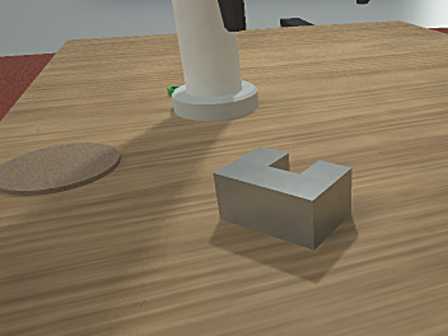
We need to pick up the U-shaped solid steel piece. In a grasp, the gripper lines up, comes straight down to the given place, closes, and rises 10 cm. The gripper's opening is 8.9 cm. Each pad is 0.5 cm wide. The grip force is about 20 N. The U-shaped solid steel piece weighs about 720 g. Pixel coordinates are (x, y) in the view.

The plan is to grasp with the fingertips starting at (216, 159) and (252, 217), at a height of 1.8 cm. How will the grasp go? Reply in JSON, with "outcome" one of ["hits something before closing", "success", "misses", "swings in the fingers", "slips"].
{"outcome": "slips"}
